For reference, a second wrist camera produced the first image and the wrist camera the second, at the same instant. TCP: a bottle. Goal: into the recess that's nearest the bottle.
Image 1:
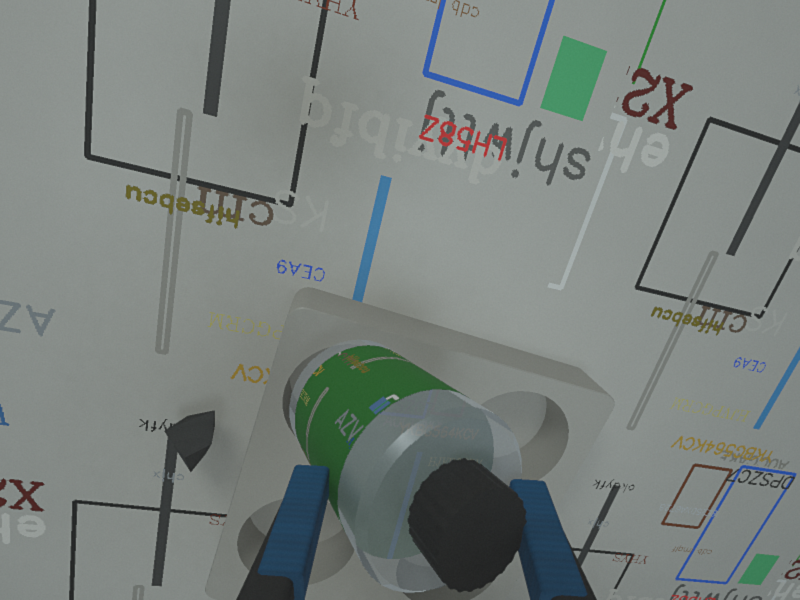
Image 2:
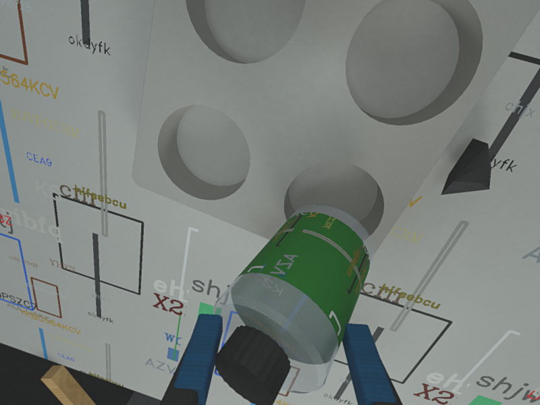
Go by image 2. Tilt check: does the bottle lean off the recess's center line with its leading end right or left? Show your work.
Leading end at (328, 241)
50 mm back along its center line: (283, 314)
If it were straight, that would be at (329, 315)
The difference has a component of 47.3 px left
At about 2.68 px/mm, that's 47.3 / 2.68 = 17.6 mm
Its back end leans asin(17.6 / 50) = 21° that way, so its leading end points right
Final answer: Right
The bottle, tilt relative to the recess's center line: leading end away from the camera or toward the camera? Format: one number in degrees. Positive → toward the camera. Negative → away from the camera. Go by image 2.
6
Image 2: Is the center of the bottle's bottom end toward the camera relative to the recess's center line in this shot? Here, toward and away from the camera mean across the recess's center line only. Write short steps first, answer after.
Image 2: leading end at (328, 241), recess at (332, 208)
Image 1: leading end at (351, 399), recess at (349, 403)
Let g be the gap along the axis, d the offset away from image 2's camera, and s the offset to the right in image 2
s ≈ -2.2 mm
In image 2 it looks 16.7 mm out along the axis: 0.44 g + 0.9 d + 0.01 s = 16.7
In image 1 it looks -1.6 mm out along the axis: 0.54 g - 0.84 d + 0.11 s = -1.6
Solving: g = 15.0 mm, d = 11.3 mm
Final answer: No
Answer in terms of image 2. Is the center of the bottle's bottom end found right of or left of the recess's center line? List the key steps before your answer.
Leading end at (328, 241), recess at (332, 208)
Gap along the axis ≈ 15.2 mm
Pushed straight in, it lands at (328, 226)
Its miss has a component of 4.1 px left
Scale that way ≈ 1.84 px/mm
Offset = 4.1 / 1.84 = 2.2 mm
Final answer: Left
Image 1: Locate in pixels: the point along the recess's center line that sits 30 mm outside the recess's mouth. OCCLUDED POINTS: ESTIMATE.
(349, 451)
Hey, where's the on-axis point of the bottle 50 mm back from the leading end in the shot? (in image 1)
(417, 469)
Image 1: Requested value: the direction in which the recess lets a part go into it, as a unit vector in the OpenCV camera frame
[-0.12, -0.32, 0.94]
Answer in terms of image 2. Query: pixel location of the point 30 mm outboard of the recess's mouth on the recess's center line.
(333, 237)
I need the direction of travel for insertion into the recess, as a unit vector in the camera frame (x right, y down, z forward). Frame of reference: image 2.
[0.18, -0.42, 0.89]
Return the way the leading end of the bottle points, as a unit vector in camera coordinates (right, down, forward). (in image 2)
[0.50, -0.48, 0.72]
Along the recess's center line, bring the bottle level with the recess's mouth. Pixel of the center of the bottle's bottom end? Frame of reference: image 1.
(350, 378)
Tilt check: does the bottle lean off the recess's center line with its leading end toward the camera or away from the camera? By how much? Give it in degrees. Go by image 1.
Away, 8 degrees
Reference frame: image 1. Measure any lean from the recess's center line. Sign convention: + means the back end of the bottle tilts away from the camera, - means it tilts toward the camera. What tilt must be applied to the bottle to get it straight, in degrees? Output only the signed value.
+8
